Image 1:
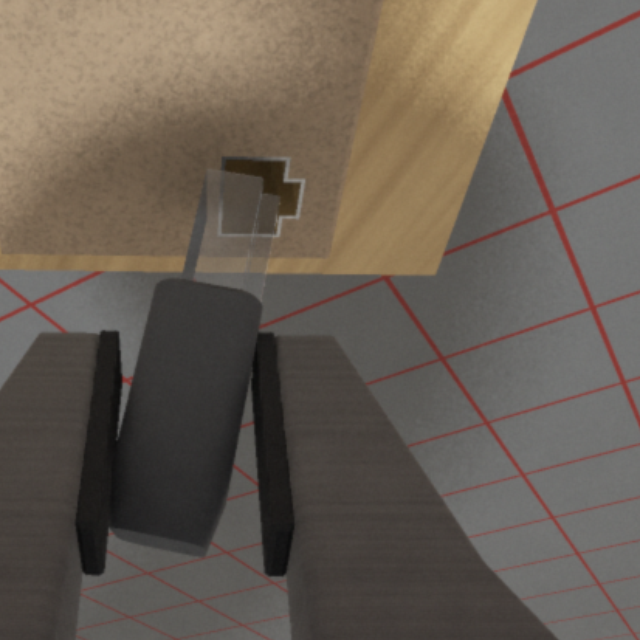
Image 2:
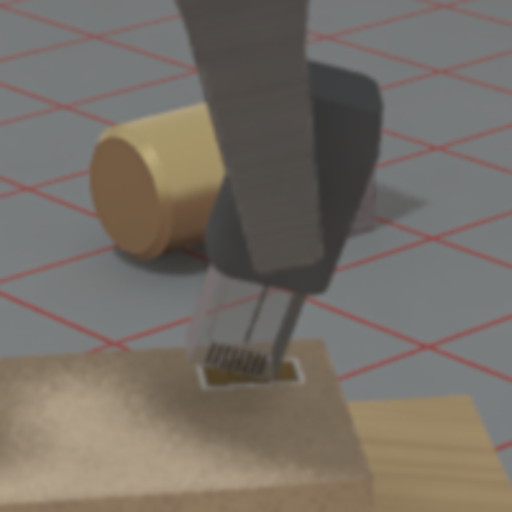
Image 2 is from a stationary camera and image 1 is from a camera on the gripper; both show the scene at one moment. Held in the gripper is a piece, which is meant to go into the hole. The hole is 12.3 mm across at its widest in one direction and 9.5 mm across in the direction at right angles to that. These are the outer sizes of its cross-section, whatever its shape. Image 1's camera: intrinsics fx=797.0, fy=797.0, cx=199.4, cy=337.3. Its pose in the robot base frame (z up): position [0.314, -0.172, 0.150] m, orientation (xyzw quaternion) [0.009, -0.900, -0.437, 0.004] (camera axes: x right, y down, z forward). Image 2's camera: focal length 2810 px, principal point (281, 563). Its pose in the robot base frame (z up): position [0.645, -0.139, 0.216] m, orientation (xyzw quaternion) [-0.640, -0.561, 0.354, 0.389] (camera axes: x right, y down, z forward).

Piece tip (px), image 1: (234, 198)
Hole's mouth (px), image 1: (252, 198)
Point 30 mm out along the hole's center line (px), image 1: (264, 395)
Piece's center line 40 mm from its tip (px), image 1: (162, 529)
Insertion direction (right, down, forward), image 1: [0.00, -0.79, 0.62]
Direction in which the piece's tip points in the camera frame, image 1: [0.20, -0.92, 0.34]
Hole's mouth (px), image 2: (250, 373)
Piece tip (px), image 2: (229, 359)
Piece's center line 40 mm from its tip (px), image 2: (327, 93)
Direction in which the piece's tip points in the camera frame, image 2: [-0.31, 0.77, 0.56]
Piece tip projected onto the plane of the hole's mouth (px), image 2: (229, 382)
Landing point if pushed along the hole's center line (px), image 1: (233, 180)

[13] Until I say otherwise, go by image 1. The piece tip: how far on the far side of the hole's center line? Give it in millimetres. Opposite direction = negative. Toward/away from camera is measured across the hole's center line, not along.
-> -3.2

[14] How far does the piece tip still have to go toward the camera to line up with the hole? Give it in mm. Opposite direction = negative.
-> -3.2

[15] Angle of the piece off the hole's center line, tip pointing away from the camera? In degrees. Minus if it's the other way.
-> -17

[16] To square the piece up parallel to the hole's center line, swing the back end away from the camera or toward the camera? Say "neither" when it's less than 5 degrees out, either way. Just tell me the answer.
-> Toward

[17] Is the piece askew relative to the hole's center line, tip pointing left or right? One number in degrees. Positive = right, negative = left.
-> +13

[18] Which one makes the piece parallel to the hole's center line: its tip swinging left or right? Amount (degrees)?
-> Left, 13 degrees

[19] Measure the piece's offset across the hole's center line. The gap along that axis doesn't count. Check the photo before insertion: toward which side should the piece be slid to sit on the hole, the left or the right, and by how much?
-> The right, 2.2 mm

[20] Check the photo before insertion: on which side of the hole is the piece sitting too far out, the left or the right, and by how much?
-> The left, 2.2 mm
